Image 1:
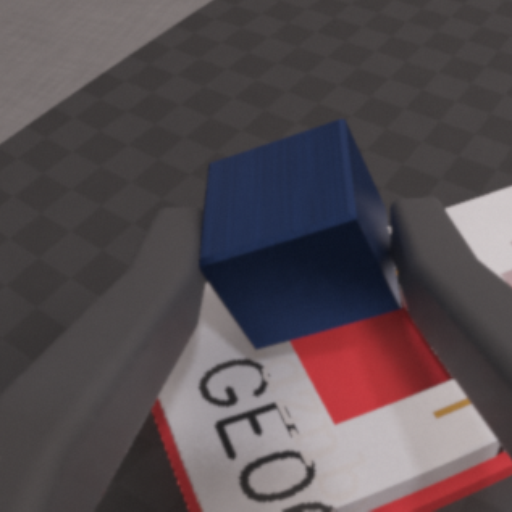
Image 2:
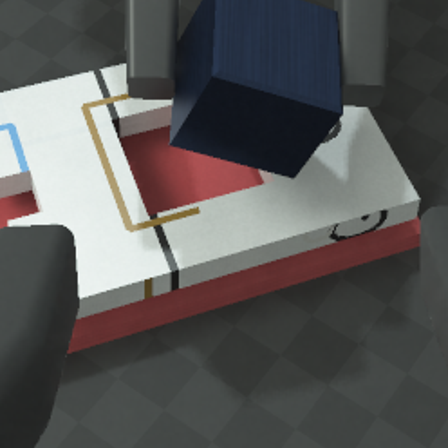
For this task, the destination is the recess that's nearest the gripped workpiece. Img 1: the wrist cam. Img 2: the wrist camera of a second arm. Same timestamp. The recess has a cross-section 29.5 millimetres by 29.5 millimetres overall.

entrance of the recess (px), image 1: [370, 346]
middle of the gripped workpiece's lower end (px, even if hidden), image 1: [325, 279]
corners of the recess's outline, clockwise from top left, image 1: [277, 318], [400, 277], [467, 373], [334, 425]
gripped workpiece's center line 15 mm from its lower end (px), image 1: [295, 227]
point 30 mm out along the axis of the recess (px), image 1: [376, 247]
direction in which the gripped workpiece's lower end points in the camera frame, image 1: [0.35, 0.79, 0.51]
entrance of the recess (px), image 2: [191, 149]
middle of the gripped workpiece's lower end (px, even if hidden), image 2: [232, 112]
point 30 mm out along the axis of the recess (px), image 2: [191, 58]
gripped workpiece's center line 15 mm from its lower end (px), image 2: [260, 71]
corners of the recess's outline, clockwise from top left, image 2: [111, 119], [230, 90], [274, 181], [148, 215]
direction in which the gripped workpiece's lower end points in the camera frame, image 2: [-0.43, 0.63, 0.65]
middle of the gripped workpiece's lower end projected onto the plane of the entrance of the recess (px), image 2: [230, 164]
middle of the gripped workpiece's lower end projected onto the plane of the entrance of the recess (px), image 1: [325, 333]

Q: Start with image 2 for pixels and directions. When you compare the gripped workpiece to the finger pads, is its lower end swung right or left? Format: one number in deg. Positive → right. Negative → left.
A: -20

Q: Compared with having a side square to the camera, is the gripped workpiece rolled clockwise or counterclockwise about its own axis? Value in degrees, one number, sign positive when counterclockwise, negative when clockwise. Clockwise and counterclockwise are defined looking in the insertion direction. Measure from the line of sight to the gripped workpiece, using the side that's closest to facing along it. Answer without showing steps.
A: 24

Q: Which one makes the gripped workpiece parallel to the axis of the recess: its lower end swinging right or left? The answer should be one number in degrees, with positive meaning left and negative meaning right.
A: -21

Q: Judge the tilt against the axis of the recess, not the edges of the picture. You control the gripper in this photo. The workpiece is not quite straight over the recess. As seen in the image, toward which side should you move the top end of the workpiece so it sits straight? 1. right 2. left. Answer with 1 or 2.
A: 2

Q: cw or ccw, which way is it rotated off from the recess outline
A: cw

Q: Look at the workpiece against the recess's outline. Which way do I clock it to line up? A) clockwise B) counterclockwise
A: B

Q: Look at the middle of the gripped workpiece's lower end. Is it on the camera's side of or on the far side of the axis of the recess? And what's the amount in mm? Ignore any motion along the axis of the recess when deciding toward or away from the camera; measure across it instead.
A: 4.2 mm to the camera's side

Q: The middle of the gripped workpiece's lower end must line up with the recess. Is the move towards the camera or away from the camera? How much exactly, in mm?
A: 4.2 mm away

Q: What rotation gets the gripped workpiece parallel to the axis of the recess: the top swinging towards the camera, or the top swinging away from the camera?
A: away

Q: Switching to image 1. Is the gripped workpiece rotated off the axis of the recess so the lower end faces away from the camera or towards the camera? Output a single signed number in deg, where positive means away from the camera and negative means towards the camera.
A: -1
